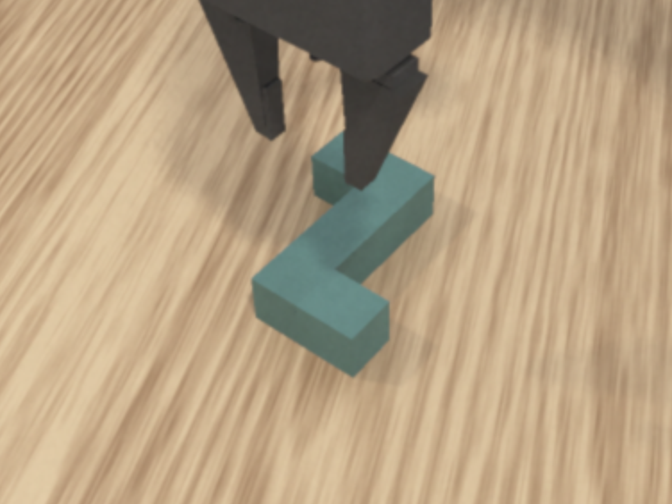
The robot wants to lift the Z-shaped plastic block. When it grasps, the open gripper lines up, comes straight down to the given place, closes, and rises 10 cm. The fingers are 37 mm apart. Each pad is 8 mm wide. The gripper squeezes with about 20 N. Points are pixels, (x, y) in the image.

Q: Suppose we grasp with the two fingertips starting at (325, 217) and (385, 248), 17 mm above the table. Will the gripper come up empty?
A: No.
